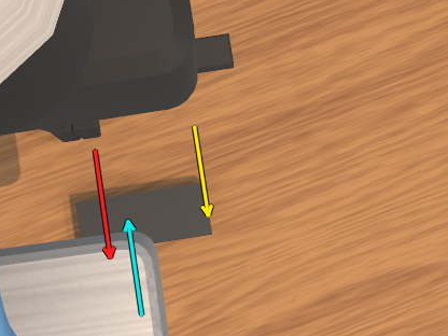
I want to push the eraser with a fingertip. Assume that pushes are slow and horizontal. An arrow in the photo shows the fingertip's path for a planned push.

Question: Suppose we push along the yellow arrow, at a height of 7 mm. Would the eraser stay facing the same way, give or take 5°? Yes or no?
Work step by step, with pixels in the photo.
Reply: The push goes from (194, 127) to (208, 215).
In the photo, it goes mostly down.
The center of mass is at (144, 218).
The push's line passes right of the center of mass.
Pushing down, right of the center of mass, turns it clockwise.
Answer: No
